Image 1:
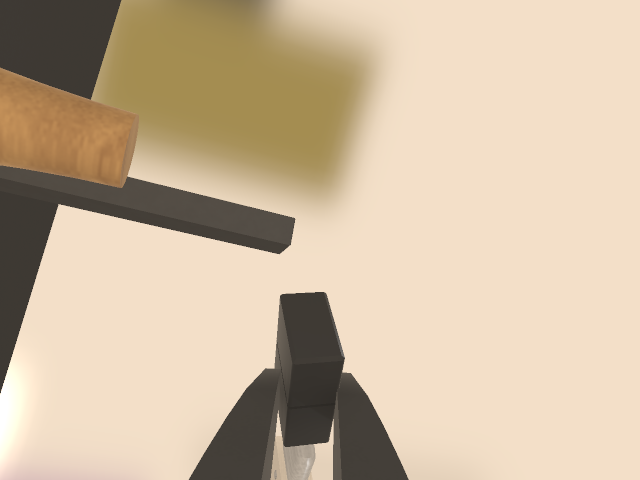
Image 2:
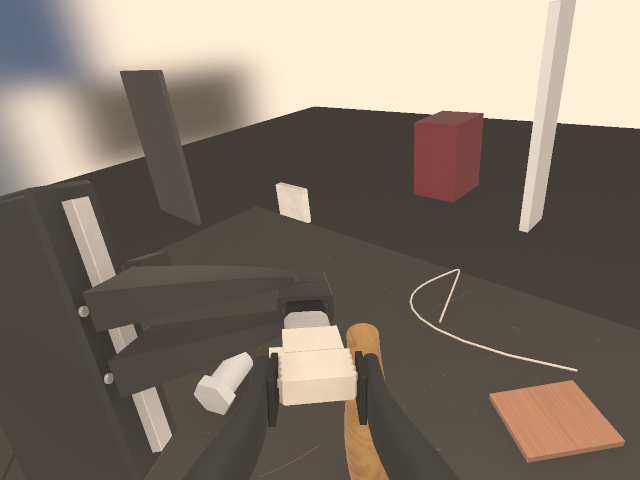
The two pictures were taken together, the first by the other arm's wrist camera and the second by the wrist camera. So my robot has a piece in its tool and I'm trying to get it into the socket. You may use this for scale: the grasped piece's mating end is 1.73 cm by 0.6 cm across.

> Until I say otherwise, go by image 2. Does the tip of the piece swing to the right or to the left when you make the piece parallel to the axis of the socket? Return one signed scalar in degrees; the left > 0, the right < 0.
0
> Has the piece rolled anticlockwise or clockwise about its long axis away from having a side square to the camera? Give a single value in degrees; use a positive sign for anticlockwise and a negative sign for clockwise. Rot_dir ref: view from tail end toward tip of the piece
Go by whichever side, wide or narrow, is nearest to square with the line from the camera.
-9
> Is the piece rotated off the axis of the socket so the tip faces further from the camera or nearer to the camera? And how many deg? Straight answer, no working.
6° nearer
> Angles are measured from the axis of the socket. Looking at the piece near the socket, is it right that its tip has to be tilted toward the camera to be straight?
No
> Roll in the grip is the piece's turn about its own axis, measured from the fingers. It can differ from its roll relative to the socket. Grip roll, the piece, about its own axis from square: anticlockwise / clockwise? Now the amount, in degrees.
1° clockwise
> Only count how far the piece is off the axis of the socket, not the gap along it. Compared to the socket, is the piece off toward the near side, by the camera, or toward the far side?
Toward the near side, 2.1 mm.
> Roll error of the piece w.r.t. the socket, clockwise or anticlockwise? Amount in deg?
0°
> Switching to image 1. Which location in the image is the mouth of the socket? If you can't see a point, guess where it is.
[299, 408]
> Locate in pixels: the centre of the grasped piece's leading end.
[303, 434]
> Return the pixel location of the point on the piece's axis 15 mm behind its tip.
[294, 462]
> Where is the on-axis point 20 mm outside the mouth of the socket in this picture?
[294, 448]
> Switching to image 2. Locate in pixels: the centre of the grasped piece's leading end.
[305, 317]
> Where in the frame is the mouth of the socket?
[305, 310]
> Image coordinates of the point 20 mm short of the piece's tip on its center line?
[310, 345]
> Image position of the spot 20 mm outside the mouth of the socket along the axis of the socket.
[309, 330]
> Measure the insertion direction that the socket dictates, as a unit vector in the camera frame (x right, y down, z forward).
[-0.10, -0.23, 0.97]
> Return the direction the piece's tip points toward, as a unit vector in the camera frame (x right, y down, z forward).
[-0.13, -0.33, 0.94]
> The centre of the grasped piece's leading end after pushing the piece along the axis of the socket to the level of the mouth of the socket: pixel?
[303, 305]
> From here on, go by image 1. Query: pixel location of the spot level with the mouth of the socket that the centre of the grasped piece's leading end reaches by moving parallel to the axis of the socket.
[307, 410]
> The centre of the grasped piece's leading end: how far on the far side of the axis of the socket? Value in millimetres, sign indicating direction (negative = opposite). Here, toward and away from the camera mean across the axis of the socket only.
-0.2
